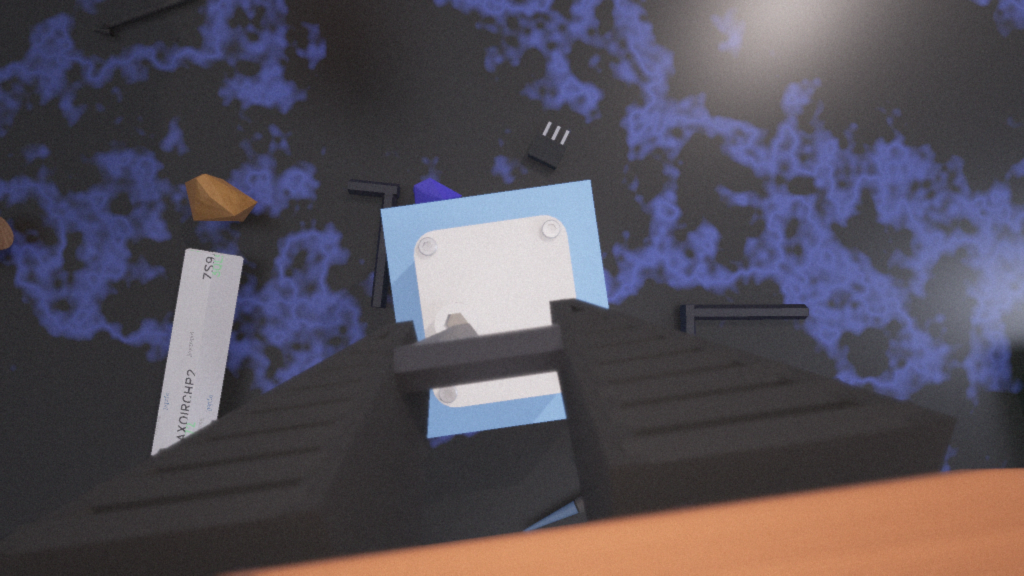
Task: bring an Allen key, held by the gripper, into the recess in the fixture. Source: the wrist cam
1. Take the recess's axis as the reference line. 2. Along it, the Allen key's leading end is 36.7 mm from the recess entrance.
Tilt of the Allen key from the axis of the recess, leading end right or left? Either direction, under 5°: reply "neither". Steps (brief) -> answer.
Leading end at (464, 336)
50 mm back along its center line: (435, 358)
If it were straight, that would be at (435, 358)
The difference has a component of 0.0 px right
At about 5.79 px/mm, that's 0.0 / 5.79 = 0.0 mm
Its rear end leans asin(0.0 / 50) = 0° that way
Final answer: neither
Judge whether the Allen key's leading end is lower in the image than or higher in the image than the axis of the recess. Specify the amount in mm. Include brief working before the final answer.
Leading end at (464, 336), recess at (455, 324)
Gap along the axis ≈ 36.7 mm
Pushed straight in, it lands at (474, 328)
Its miss has a component of 4.2 px down in the image
Scale that way ≈ 2.95 px/mm
Offset = 4.2 / 2.95 = 1.4 mm
Final answer: Lower, 1.4 mm
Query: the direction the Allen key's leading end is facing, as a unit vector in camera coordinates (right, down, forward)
[0.00, 0.02, 1.00]
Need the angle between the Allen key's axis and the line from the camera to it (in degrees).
7°
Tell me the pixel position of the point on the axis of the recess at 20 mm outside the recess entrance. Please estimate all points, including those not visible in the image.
(448, 327)
